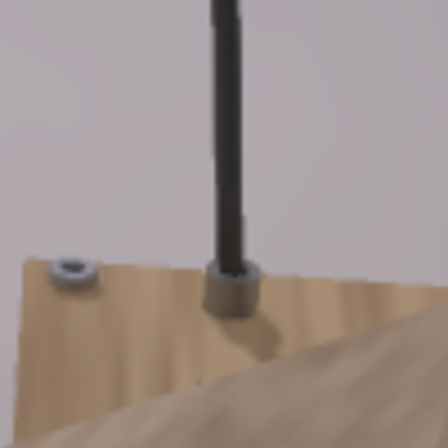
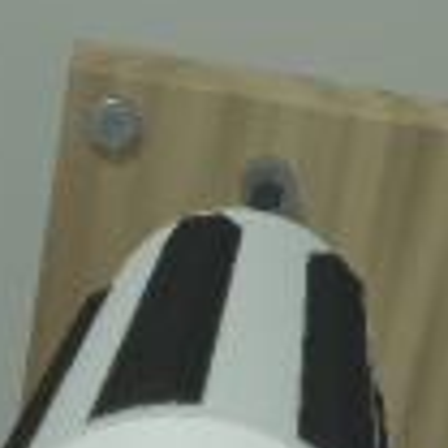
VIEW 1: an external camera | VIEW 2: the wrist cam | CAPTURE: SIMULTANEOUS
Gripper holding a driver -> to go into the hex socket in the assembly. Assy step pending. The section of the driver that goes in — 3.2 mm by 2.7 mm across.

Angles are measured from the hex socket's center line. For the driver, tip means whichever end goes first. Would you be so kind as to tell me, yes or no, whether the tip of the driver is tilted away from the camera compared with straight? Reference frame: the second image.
Yes
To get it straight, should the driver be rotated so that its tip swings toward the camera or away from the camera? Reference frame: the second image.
Toward the camera
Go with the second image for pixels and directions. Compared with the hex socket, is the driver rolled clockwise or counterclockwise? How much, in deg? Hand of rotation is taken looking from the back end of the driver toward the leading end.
Unclear from this view: probably between 19° clockwise and 17° counterclockwise. A closer look or another angle would help.
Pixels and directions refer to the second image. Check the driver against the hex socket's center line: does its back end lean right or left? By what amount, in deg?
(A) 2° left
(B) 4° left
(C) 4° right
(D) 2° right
B
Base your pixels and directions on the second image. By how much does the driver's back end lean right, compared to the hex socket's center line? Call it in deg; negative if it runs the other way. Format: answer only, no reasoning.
-4
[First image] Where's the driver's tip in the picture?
(229, 266)
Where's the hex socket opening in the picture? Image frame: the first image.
(233, 269)
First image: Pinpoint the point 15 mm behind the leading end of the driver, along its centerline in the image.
(228, 138)
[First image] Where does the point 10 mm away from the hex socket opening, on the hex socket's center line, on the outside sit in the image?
(241, 188)
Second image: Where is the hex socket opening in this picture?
(268, 194)
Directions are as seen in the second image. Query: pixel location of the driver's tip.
(264, 194)
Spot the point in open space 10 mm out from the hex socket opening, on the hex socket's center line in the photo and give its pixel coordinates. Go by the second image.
(273, 221)
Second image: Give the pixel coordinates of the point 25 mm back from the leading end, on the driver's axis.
(255, 241)
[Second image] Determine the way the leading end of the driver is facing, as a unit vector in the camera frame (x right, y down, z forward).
[0.00, -0.23, 0.97]
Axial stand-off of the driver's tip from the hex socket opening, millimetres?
0.3 mm
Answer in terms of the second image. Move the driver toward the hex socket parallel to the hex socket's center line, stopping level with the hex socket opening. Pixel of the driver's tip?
(264, 193)
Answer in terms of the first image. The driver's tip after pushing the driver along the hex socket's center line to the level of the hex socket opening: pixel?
(229, 269)
